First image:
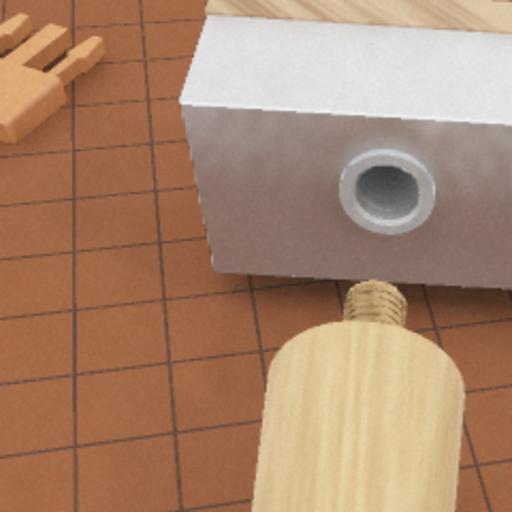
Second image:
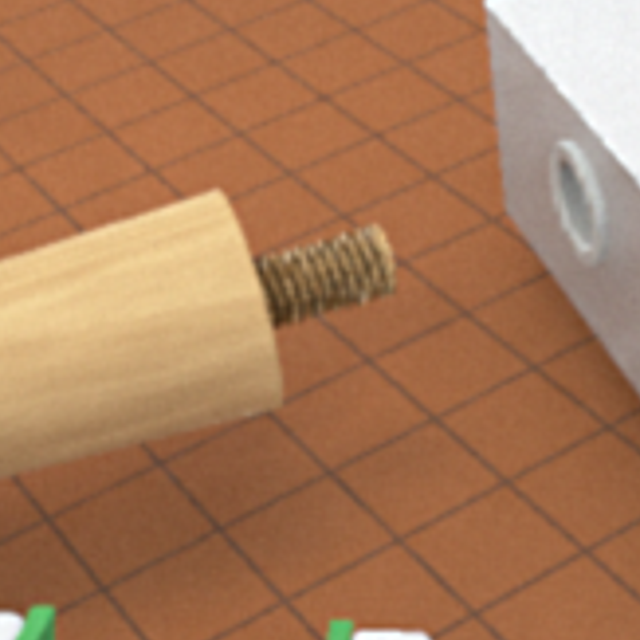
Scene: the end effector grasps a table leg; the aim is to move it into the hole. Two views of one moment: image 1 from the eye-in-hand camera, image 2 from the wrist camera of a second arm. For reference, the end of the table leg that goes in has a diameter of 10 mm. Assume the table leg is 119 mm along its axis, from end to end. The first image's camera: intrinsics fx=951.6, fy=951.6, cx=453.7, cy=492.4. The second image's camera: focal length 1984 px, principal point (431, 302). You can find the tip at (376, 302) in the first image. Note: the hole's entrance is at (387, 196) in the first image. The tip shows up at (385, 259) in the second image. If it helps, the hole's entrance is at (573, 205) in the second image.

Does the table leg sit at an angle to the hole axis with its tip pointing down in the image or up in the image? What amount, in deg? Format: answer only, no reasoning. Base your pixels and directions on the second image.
0°
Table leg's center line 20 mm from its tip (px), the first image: (366, 398)
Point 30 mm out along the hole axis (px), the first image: (374, 318)
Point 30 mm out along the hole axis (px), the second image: (360, 266)
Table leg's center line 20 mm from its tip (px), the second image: (238, 302)
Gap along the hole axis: 26 mm
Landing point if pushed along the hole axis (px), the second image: (573, 205)
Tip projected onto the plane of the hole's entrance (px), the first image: (387, 196)
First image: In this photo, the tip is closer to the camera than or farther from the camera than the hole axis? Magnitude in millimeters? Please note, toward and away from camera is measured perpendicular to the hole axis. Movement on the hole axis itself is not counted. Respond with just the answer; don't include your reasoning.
0 mm
